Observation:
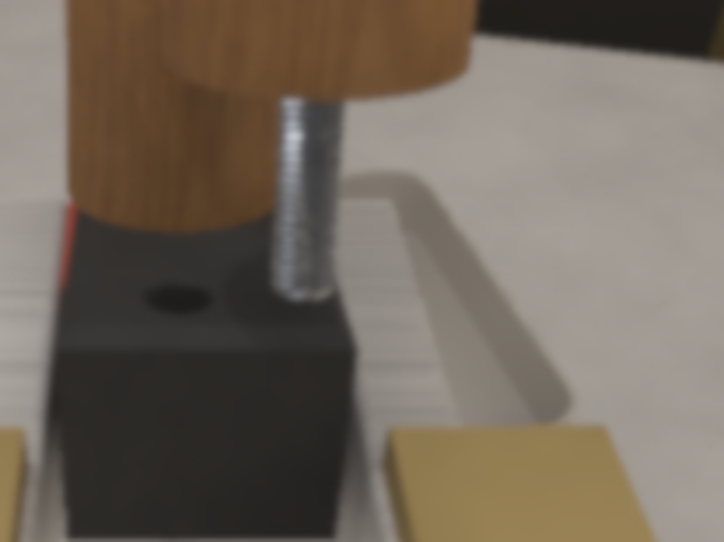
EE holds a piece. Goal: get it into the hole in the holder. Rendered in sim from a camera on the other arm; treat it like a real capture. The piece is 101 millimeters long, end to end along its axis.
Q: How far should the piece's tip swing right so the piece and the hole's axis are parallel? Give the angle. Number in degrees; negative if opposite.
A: -1
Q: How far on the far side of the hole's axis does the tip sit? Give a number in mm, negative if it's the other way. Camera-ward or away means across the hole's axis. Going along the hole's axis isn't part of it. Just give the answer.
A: -0.4
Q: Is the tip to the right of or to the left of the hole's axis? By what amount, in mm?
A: 11.9 mm right
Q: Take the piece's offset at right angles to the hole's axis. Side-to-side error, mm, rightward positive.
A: 11.9 mm
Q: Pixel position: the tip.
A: (302, 287)
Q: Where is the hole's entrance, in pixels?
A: (179, 296)
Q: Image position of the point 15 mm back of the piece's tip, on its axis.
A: (311, 134)
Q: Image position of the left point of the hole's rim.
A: (145, 294)
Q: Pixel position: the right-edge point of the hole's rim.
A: (212, 297)
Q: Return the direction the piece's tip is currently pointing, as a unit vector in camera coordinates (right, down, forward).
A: [0.01, 0.84, 0.55]
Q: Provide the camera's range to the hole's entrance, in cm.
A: 10.5 cm
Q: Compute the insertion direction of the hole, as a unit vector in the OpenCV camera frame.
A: [-0.02, 0.84, 0.55]
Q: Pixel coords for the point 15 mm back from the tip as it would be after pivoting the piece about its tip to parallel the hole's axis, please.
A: (315, 134)
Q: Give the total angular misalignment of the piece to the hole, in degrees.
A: 1
